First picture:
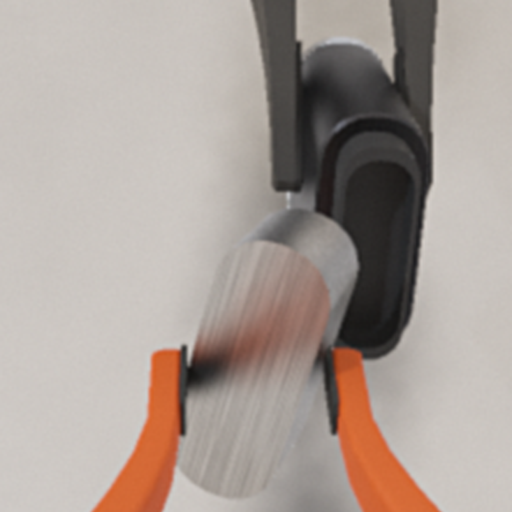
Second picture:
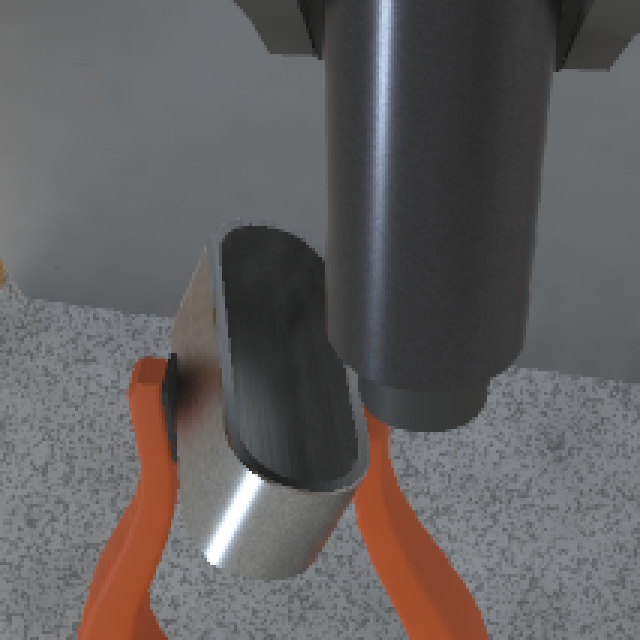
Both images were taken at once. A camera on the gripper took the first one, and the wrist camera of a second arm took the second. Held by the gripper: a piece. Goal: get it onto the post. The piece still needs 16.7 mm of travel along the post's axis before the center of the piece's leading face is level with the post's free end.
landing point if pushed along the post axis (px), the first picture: [274, 292]
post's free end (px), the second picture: [428, 294]

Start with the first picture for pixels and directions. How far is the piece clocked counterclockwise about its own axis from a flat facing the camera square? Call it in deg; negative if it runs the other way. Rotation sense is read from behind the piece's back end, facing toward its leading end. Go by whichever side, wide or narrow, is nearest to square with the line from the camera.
18
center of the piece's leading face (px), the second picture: [286, 344]

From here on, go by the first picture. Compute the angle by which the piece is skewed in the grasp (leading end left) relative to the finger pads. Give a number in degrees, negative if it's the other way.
-21
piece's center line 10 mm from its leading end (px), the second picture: [260, 397]
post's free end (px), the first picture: [373, 258]

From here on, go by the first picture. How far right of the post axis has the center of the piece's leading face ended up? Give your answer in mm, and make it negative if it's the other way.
-18.6

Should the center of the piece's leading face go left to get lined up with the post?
no

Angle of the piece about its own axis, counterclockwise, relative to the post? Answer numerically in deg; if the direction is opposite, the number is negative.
-12

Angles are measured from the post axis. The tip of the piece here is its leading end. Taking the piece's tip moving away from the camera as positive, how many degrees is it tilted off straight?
7°

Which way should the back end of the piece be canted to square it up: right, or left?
It should be canted right.

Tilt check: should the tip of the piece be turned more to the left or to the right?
left

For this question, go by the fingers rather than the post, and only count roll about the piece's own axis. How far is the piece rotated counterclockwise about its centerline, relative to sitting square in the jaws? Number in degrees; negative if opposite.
-15
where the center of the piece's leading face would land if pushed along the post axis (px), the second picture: [283, 242]
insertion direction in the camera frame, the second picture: [0.01, -0.77, -0.64]
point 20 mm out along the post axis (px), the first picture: [389, 307]
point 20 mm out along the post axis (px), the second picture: [422, 416]
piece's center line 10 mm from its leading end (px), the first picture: [259, 360]

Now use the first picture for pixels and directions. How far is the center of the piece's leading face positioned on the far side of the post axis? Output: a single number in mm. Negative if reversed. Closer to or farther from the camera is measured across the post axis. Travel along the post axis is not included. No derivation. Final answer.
2.8

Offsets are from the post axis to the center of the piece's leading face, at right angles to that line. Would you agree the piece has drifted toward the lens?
No
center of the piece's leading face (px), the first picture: [278, 335]

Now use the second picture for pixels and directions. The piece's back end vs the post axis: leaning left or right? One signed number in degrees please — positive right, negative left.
-21
